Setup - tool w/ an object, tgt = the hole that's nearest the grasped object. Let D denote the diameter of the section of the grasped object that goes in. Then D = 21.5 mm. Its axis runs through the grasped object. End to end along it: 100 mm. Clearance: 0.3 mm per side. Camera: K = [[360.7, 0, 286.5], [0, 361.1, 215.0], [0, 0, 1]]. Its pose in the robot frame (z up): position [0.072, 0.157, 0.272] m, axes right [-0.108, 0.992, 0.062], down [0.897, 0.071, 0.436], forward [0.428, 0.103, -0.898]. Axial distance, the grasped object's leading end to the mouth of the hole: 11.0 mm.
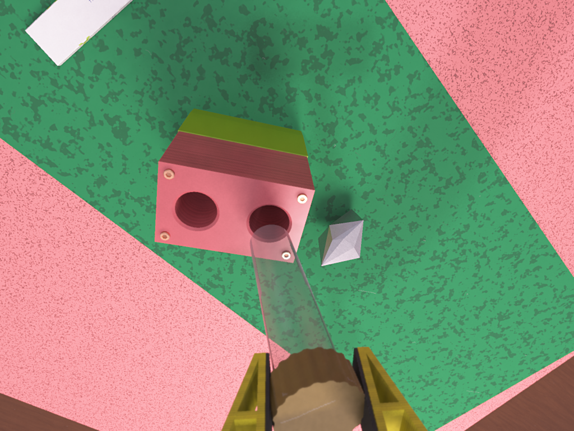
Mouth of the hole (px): x=269, y=224
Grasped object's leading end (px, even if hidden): x=270, y=242
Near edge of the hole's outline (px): x=269, y=206
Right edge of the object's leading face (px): x=288, y=241
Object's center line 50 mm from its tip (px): x=287, y=301
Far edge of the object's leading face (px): x=270, y=258
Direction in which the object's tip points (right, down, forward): [-0.18, -0.41, 0.89]
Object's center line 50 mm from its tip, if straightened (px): x=270, y=314
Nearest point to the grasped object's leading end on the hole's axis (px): x=269, y=235
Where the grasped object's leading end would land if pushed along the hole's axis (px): x=270, y=230
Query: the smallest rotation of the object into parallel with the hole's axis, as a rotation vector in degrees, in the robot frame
[7, 7, -1]
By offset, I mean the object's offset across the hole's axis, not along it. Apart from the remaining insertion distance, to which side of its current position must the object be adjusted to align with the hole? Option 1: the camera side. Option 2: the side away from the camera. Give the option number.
1
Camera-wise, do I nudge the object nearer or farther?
nearer
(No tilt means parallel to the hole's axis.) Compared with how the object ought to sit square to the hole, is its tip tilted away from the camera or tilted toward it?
Away from the camera
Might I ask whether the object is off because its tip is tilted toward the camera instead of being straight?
No
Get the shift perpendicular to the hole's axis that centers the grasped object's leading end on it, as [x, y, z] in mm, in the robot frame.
[-4.3, -0.8, 0.4]
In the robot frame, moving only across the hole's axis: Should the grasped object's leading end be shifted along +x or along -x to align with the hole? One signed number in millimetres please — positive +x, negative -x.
-4.3
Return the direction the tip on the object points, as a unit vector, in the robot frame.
[0.03, -0.12, -0.99]
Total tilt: 10.4°
